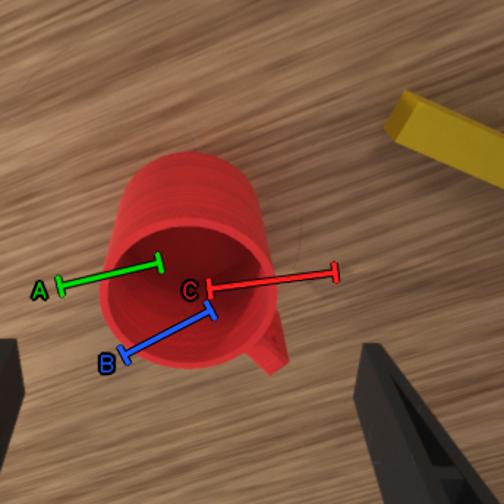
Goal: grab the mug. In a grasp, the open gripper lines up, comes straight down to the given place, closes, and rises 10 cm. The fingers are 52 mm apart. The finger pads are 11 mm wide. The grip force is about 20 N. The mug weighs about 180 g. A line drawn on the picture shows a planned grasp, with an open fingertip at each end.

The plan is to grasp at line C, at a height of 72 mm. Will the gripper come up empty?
No
